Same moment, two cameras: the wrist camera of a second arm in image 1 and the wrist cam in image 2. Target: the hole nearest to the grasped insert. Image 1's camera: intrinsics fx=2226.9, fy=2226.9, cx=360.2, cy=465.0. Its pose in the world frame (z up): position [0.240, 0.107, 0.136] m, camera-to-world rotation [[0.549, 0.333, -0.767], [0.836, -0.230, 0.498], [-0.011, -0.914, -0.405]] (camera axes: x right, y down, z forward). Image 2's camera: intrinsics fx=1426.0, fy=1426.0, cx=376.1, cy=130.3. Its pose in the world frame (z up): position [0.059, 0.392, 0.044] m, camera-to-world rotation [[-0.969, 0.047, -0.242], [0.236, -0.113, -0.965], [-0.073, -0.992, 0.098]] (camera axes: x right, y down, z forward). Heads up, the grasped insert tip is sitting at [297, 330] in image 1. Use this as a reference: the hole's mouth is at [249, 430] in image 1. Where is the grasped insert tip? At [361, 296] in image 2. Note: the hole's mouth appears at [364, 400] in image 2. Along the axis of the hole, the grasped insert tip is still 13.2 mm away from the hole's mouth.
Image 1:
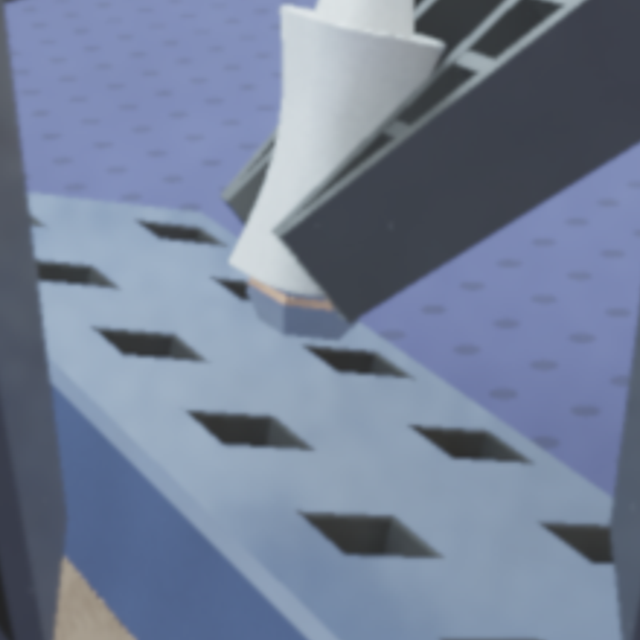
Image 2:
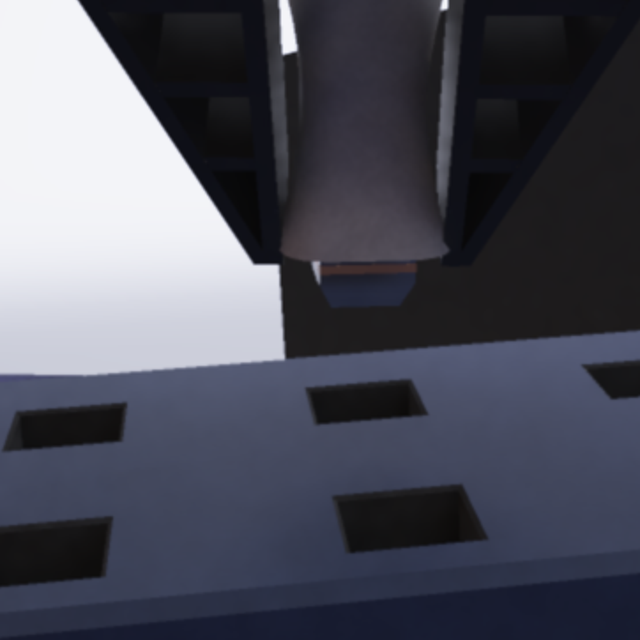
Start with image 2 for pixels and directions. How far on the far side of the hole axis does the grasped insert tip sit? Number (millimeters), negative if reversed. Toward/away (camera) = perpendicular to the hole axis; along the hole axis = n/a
-3.5

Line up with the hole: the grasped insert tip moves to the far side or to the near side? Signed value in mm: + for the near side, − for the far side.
-3.5

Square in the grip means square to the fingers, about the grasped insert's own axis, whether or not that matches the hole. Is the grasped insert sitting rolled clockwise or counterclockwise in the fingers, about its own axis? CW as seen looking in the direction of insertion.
Counterclockwise

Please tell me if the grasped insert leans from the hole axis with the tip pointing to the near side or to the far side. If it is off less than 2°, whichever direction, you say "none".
none

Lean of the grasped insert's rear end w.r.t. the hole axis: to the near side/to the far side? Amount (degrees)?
Near side, 1°

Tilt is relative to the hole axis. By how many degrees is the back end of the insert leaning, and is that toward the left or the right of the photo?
3°, toward the right.

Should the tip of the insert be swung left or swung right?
It should be swung right.
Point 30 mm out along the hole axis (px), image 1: [300, 192]
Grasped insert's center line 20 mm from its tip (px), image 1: [332, 168]
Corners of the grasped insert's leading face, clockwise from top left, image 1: [258, 319], [311, 325], [338, 341], [283, 335]
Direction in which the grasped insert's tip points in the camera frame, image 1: [-0.21, 0.95, 0.24]
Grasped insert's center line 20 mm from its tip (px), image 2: [362, 117]
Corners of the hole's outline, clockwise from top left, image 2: [309, 388], [408, 380], [424, 414], [317, 423]
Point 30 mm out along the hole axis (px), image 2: [353, 141]
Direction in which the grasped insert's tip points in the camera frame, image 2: [-0.01, 0.99, 0.17]
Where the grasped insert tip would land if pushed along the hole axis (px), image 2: [366, 411]
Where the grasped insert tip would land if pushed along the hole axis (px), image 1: [275, 432]

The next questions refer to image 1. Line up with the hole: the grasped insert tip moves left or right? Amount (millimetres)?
Left, 3.2 mm

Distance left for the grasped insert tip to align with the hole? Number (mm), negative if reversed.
3.2
